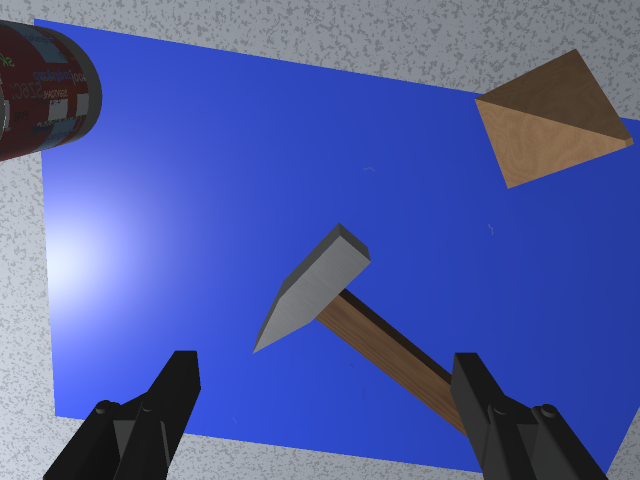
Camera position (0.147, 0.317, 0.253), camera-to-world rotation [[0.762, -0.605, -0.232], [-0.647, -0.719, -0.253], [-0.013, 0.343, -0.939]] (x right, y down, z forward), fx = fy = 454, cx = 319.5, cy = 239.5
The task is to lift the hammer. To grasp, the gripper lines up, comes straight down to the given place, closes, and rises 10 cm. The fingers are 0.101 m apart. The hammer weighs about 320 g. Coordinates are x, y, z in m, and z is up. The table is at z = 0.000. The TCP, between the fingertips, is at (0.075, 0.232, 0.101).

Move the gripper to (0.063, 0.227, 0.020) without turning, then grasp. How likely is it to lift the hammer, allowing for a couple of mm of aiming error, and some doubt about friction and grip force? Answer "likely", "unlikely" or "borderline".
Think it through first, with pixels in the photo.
Open fingertips: (227, 300) and (403, 301)
Their height above the table: 0.020 m
Way in: clear.
The fingers overlap it by 0.003 m from their tips.
Width at the pads: 0.039 m
Once gripped, the pads press on it about 5° from head-on.
Weight: about 320 g
Center of mass: (322, 292), 0.011 m horizontally from the middle of where it's gripped
The pads can hold that.
Answer: likely

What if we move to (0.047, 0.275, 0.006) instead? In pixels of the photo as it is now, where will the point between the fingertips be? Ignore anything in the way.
(243, 249)

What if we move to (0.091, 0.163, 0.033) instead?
(425, 360)
